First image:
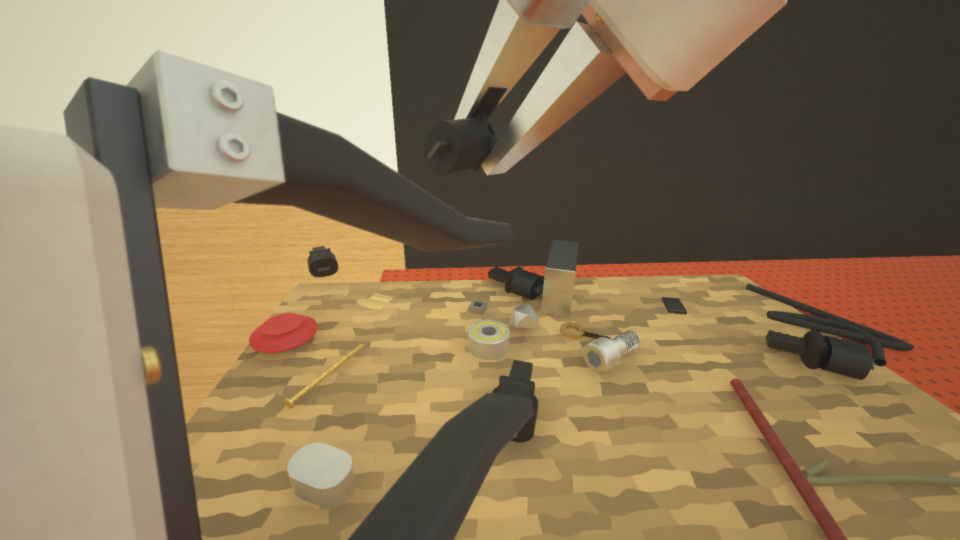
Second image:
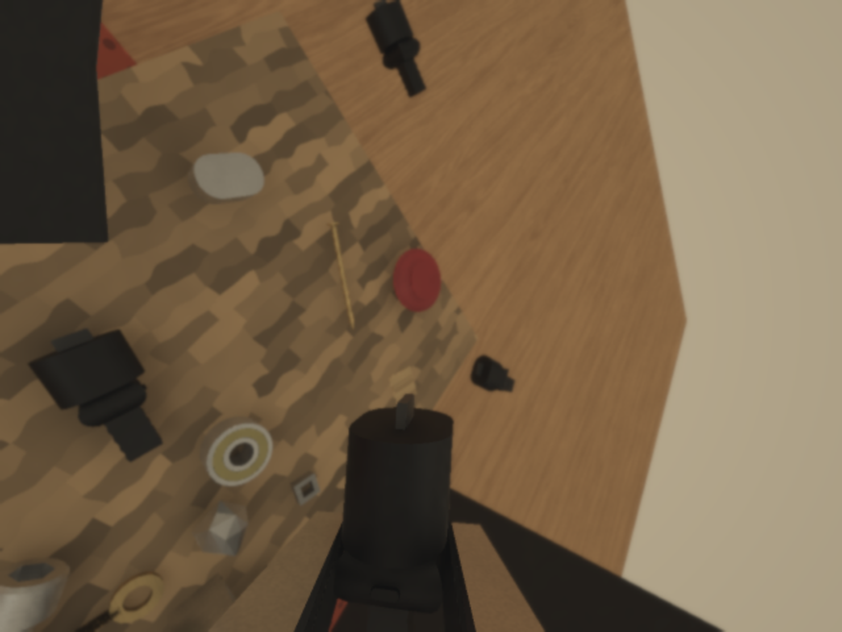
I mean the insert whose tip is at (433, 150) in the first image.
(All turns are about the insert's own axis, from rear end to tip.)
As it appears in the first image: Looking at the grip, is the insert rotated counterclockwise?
no
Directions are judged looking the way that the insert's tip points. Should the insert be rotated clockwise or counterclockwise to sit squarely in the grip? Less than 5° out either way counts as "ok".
clockwise
